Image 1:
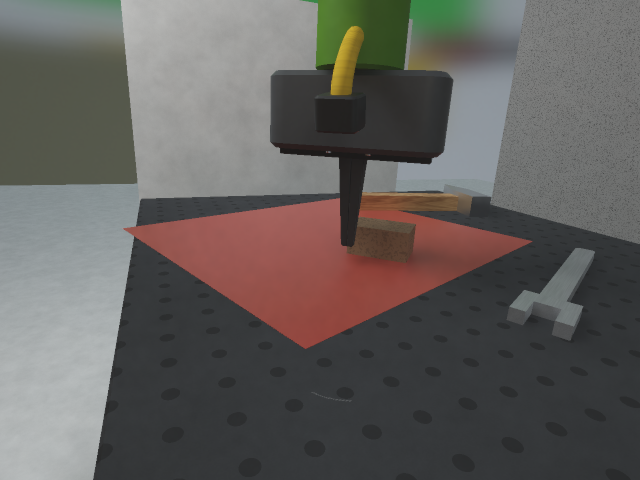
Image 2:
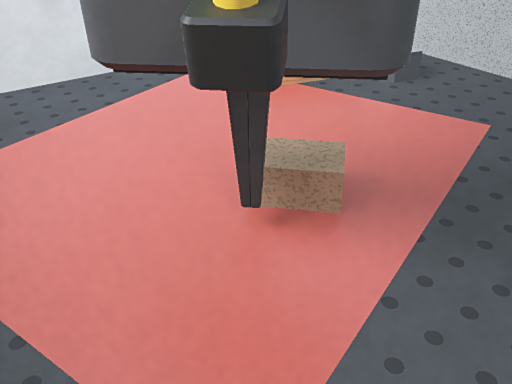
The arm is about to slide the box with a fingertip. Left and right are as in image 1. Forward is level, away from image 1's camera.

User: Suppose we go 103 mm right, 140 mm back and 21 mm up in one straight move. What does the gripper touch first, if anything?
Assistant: Nothing
